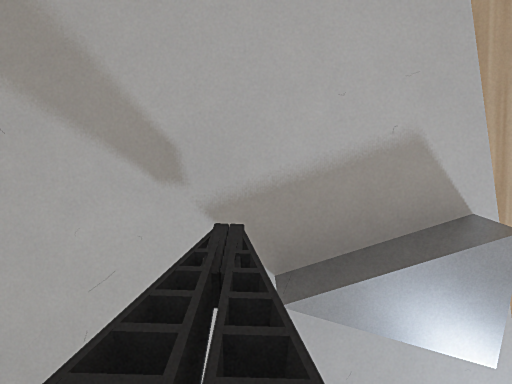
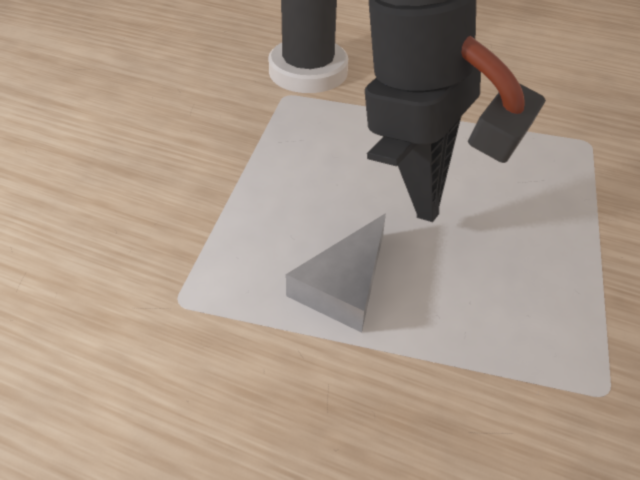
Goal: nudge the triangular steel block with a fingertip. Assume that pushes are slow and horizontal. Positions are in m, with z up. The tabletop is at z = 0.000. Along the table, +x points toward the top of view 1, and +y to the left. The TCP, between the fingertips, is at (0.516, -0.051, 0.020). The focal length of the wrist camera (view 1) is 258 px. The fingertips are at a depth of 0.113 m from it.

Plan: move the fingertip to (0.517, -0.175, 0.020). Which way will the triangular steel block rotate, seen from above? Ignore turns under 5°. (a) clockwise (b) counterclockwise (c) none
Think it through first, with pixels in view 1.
The push goes from (229, 238) to (510, 236).
In view 1, it goes mostly right.
The center of mass is at (414, 288). Projected to the push's height, it's at (423, 296).
The push's line passes above the center of mass.
Pushing right, above the center of mass, turns it clockwise.
Answer: a

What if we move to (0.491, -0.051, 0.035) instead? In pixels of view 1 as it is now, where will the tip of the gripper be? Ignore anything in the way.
(226, 310)

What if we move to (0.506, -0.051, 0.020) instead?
(229, 258)

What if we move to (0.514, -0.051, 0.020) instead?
(229, 241)

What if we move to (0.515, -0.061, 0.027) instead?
(251, 248)

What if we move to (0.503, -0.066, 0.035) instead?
(263, 285)
